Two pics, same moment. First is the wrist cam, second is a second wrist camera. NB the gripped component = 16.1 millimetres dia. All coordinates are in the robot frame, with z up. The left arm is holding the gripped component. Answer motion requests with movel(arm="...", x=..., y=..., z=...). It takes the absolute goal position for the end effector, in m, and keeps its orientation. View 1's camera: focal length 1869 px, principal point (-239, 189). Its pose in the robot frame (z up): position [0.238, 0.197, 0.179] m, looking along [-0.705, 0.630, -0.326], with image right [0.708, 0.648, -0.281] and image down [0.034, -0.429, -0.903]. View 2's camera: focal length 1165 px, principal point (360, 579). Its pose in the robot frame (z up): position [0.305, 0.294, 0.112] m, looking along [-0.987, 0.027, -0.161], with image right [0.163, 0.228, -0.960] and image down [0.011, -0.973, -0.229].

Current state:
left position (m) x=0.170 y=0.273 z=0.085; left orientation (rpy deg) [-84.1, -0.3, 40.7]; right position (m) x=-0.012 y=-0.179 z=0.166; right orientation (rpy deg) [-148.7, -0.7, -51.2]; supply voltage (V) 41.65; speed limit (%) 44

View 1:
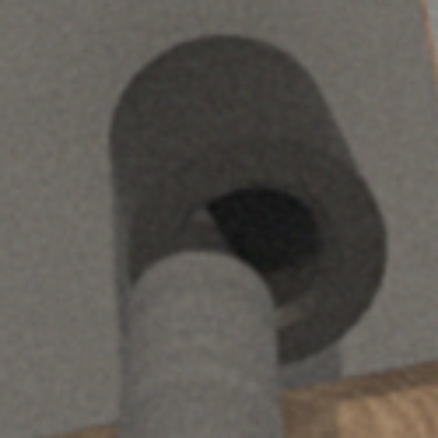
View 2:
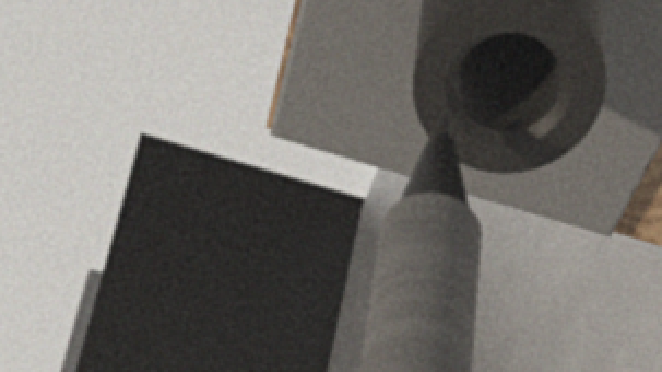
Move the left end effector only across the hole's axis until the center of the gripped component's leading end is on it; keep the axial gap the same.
movel(arm="left", x=0.175, y=0.276, z=0.076)
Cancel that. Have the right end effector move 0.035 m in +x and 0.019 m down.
movel(arm="right", x=0.023, y=-0.179, z=0.147)
